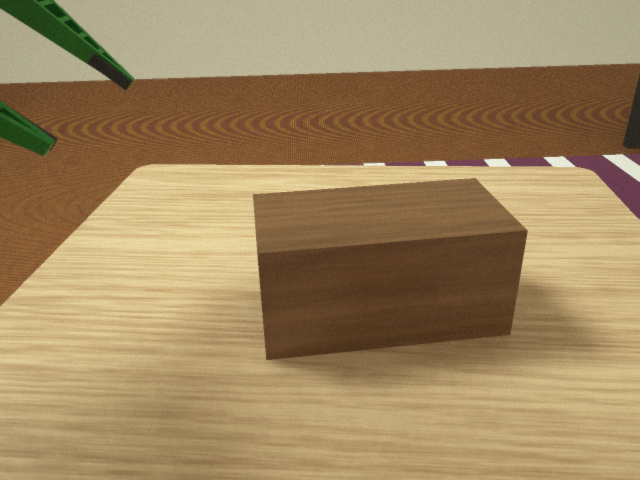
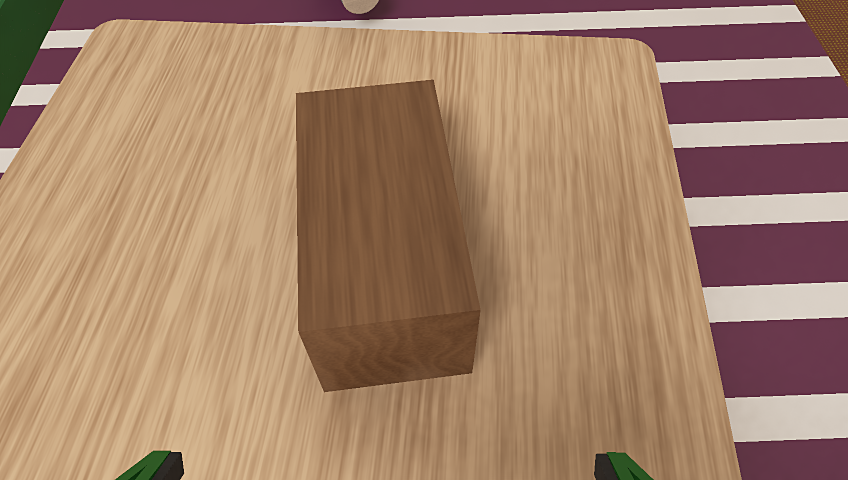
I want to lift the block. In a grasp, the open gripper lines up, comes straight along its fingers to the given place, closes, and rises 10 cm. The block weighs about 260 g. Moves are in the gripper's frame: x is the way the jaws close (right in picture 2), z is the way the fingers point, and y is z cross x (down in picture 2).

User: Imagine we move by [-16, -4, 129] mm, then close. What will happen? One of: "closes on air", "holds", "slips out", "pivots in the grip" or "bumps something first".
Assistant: holds
